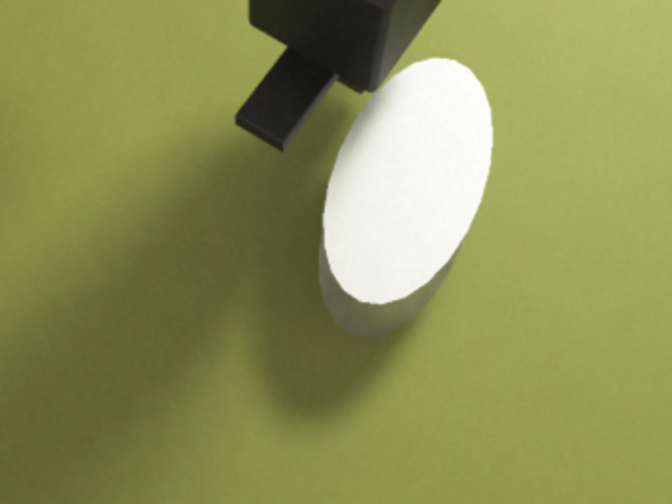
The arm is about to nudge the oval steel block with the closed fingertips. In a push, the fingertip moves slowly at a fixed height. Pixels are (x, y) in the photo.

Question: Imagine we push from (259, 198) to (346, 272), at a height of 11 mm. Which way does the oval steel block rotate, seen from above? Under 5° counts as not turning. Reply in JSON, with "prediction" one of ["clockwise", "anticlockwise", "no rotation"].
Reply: {"prediction": "anticlockwise"}
